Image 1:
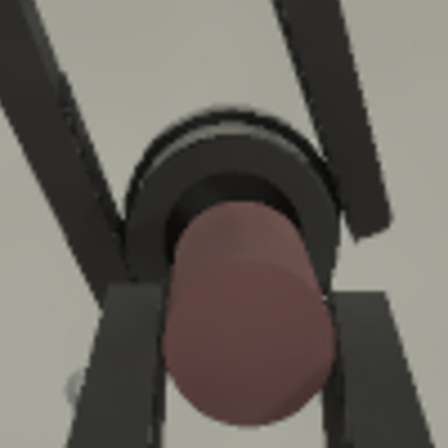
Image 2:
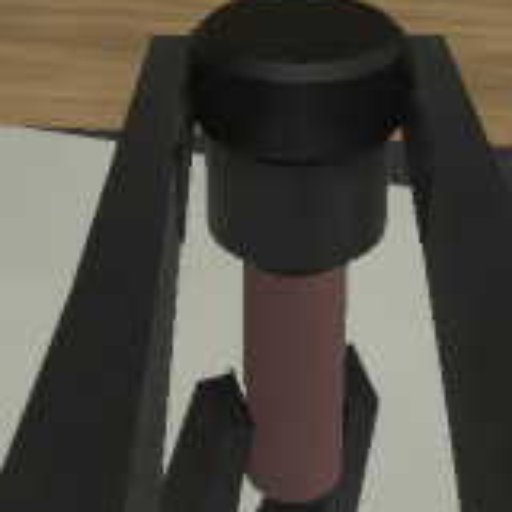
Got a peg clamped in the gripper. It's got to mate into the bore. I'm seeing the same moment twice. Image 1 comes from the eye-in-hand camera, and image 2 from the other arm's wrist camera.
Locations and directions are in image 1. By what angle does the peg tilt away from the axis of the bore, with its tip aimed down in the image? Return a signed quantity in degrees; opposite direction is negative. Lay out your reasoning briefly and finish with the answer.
Tip at (240, 267)
30 mm back along its center line: (246, 318)
If it were straight, that would be at (246, 318)
The difference has a component of 0.0 px up in the image
At about 9.93 px/mm, that's 0.0 / 9.93 = 0.0 mm
Its back end leans asin(0.0 / 30) = 0° that way
So: 0

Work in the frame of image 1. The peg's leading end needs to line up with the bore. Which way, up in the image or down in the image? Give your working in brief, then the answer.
Tip at (240, 267), bore at (233, 241)
Gap along the axis ≈ 5.6 mm
Pushed straight in, it lands at (239, 259)
Its miss has a component of 17.8 px down in the image
Scale that way ≈ 8.24 px/mm
Offset = 17.8 / 8.24 = 2.2 mm
So: up
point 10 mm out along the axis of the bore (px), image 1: (234, 255)
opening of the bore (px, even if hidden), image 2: (296, 221)
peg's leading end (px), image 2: (295, 246)
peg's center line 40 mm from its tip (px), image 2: (293, 455)
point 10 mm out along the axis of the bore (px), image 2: (295, 279)
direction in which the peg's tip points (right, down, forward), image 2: [0.00, -0.91, -0.42]
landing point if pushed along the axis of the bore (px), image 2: (296, 213)

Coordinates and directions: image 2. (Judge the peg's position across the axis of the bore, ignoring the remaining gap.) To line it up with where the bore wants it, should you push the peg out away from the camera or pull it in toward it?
Pull in
